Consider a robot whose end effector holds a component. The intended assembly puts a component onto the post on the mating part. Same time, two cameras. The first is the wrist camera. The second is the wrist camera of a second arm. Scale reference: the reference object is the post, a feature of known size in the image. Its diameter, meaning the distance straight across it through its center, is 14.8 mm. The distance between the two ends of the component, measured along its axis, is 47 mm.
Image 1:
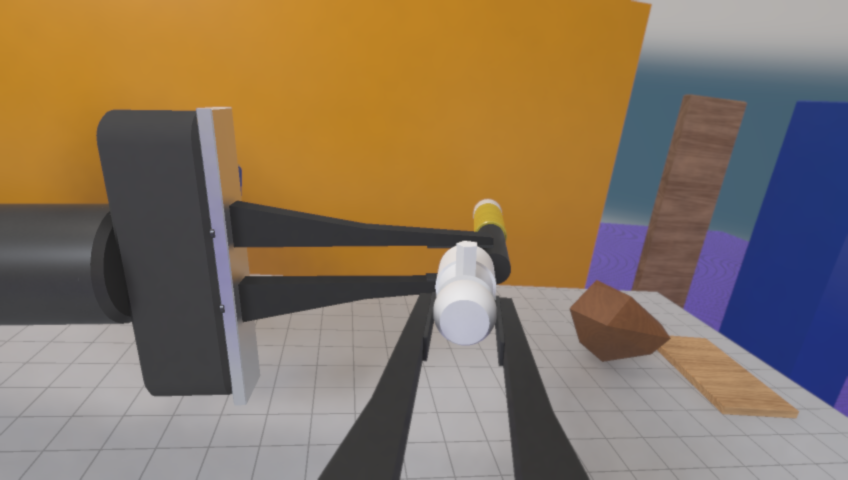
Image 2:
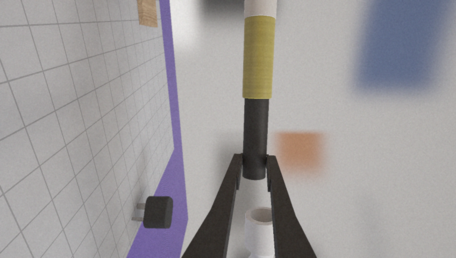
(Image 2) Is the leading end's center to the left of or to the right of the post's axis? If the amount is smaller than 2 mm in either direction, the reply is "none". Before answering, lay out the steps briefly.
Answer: Leading end at (263, 215), post at (253, 175)
Gap along the axis ≈ 19.5 mm
Pushed straight on, it lands at (264, 183)
Its miss has a component of 11.3 px to the right
Scale that way ≈ 1.66 px/mm
Offset = 11.3 / 1.66 = 6.8 mm
Answer: right

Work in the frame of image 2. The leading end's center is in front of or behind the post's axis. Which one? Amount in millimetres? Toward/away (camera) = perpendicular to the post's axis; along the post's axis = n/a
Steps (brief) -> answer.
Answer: Image 2: leading end at (263, 215), post at (253, 175)
Image 1: leading end at (466, 270), post at (494, 269)
Let g be the gap along the axis, d the offset away from image 2's camera, and s the offset to the right in image 2
s ≈ 6.8 mm
In image 2 it looks 22.5 mm out along the axis: 0.94 g - 0.34 d + 0.01 s = 22.5
In image 1 it looks -10.9 mm across the axis (right is positive): 0.99 d + 0.14 s = -10.9
Solving: g = 19.5 mm, d = -12.0 mm
Answer: in front, 12.0 mm

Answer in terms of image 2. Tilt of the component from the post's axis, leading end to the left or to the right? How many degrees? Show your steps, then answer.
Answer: Leading end at (263, 215)
20 mm back along its center line: (262, 245)
If it were straight, that would be at (261, 245)
The difference has a component of 0.7 px to the right
At about 1.67 px/mm, that's 0.7 / 1.67 = 0.4 mm
Its tail end leans asin(0.4 / 20) = 1° that way, so its leading end points to the left
Answer: left, 1°
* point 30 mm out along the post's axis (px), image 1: (497, 297)
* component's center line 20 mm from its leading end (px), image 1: (465, 289)
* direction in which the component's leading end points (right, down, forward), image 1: [0.10, -0.27, 0.96]
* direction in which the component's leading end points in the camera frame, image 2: [0.00, -0.99, -0.17]
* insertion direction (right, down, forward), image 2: [0.02, -0.99, -0.17]
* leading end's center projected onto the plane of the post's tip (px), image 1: (467, 254)

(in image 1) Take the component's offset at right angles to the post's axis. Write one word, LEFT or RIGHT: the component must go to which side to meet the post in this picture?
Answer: RIGHT

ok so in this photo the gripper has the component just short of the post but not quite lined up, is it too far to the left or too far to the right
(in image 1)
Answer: too far to the left
